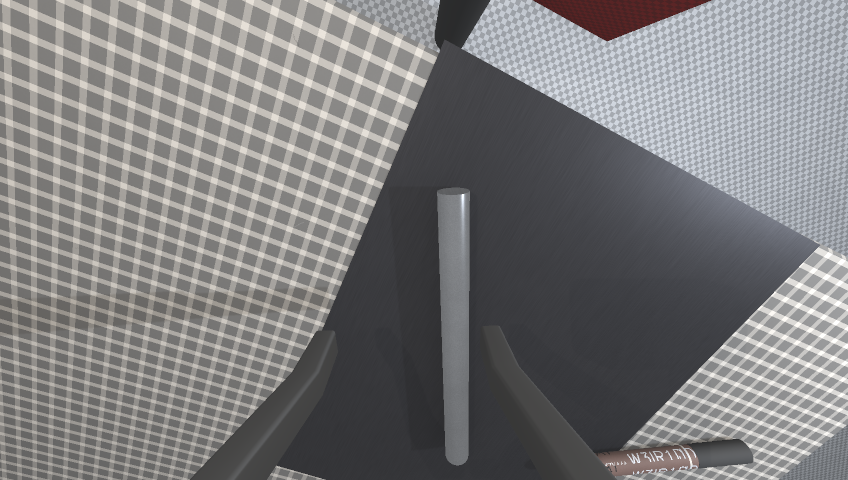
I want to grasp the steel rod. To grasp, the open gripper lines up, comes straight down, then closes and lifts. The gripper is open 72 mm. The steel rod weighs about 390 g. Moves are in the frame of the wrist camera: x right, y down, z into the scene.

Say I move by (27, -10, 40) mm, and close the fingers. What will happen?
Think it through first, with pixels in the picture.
Open fingertips: (396, 305) and (511, 301)
Their height above the table: 7 mm
Way in: clear.
The fingers overlap it by 10 mm from their tips.
Width at the pads: 17 mm
Once gripped, the pads press on it head-on.
Weight: about 390 g
Center of mass: (455, 345), 31 mm horizontally from the middle of where it's gripped
The pads can hold that.
Answer: It's held firmly, and lifts cleanly.

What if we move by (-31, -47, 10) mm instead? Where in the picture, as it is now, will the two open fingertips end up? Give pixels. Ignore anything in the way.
(284, 247) and (419, 243)

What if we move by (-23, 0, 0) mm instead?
(290, 342) and (434, 338)
